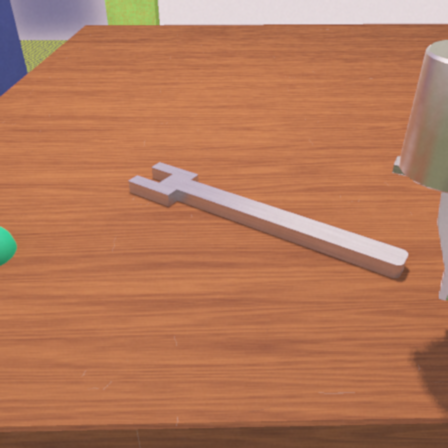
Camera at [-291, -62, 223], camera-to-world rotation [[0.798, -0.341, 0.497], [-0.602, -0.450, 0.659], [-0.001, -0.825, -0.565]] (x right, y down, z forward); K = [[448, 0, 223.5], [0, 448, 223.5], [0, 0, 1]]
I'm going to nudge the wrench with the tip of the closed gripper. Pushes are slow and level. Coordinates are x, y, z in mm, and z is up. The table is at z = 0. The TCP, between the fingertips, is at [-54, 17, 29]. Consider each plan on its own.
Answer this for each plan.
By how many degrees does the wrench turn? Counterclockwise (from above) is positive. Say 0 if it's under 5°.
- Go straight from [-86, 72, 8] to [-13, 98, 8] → 14
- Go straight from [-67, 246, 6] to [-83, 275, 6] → 0
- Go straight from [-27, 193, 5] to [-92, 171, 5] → -21
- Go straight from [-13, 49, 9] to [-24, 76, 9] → 0
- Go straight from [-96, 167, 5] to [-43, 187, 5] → 20
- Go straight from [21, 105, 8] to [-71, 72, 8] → -19
